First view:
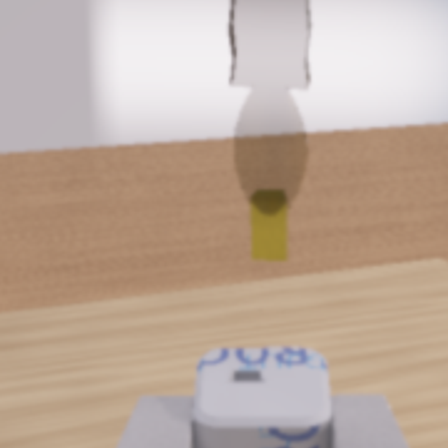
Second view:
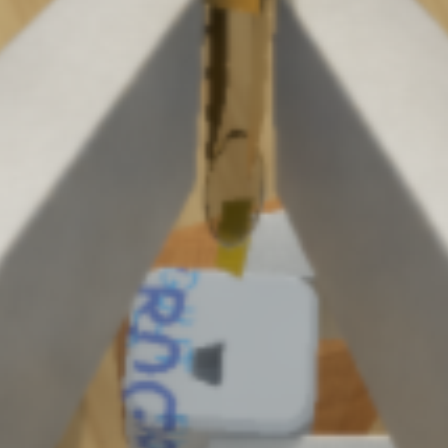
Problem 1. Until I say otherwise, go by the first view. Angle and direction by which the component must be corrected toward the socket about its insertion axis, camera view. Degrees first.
9° counterclockwise

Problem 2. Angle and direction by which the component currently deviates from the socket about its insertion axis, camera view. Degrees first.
9° clockwise

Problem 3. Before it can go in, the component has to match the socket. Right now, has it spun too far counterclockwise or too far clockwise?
clockwise

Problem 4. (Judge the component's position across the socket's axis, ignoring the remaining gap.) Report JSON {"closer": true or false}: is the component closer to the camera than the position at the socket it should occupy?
{"closer": true}

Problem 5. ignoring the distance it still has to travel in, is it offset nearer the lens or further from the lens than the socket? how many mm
nearer the lens, 2.5 mm

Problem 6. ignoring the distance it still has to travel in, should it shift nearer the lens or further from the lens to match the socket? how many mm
further from the lens, 2.5 mm

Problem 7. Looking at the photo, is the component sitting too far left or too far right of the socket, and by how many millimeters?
Too far right, 3.6 mm
